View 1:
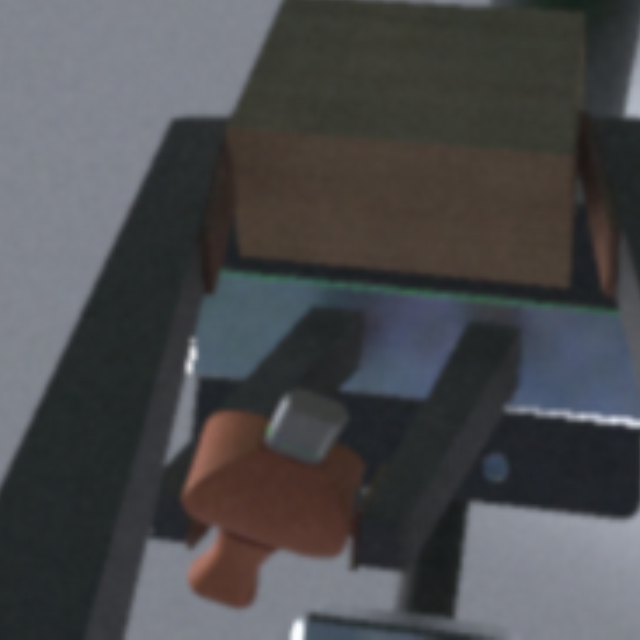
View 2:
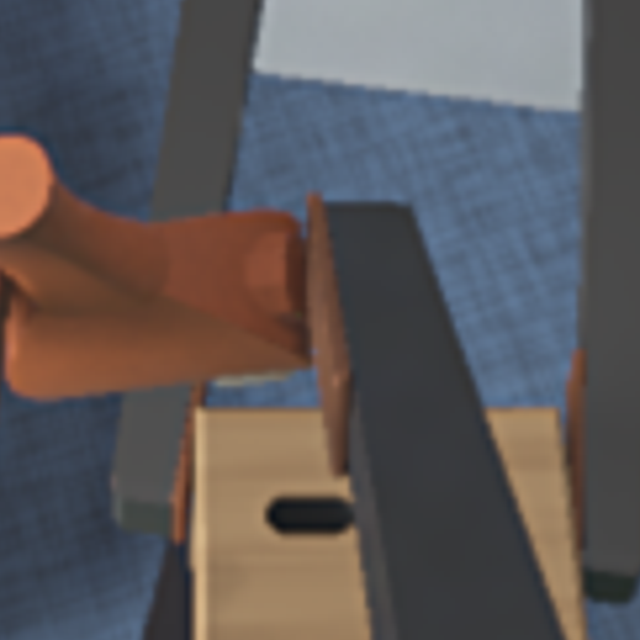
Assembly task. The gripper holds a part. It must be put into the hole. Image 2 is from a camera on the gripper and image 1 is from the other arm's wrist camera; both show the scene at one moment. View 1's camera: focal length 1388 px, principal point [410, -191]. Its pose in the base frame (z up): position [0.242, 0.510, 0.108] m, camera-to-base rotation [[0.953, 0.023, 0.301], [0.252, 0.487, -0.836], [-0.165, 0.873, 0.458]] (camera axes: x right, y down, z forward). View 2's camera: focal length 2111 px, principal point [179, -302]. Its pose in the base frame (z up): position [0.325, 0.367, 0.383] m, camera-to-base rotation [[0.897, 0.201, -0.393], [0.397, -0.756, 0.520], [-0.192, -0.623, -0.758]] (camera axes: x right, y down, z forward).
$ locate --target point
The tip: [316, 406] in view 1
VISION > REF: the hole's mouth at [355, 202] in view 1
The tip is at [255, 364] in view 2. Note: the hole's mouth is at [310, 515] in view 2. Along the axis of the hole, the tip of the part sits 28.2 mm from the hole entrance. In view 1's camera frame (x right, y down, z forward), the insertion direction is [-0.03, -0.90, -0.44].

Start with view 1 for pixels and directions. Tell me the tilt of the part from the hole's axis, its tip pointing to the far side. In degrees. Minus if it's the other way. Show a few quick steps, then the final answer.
Tip at [316, 406]
30 mm back along its center line: [255, 522]
If it were straight, that would be at [332, 584]
The difference has a component of 57.9 px to the far side
At about 7.58 px/mm, that's 57.9 / 7.58 = 7.6 mm
Its rear end leans asin(7.6 / 30) = 15° that way, so its tip points to the near side
Final answer: -15
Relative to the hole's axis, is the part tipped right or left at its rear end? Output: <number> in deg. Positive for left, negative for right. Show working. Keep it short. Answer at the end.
Tip at [316, 406]
30 mm back along its center line: [255, 522]
If it were straight, that would be at [332, 584]
The difference has a component of 74.4 px left
At about 8.38 px/mm, that's 74.4 / 8.38 = 8.9 mm
Its rear end leans asin(8.9 / 30) = 17° that way, so its tip points right
Final answer: 17
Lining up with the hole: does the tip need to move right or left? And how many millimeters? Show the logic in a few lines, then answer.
Tip at [316, 406], hole at [355, 202]
Gap along the axis ≈ 28.2 mm
Pushed straight in, it lands at [299, 208]
Its miss has a component of 56.8 px left
Scale that way ≈ 10.01 px/mm
Offset = 56.8 / 10.01 = 5.7 mm
Final answer: 5.7 mm right
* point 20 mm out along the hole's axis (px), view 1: [364, 346]
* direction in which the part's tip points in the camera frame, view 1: [0.29, -0.74, -0.61]
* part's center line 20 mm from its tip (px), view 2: [157, 305]
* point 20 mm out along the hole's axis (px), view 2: [324, 426]
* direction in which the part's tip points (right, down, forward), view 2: [0.35, 0.45, 0.82]
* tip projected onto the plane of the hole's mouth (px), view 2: [243, 495]
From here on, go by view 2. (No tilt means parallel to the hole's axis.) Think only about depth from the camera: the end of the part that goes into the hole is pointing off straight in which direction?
Away from the camera
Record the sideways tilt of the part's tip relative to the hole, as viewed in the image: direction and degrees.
Right, 19°
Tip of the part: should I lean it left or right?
Left.
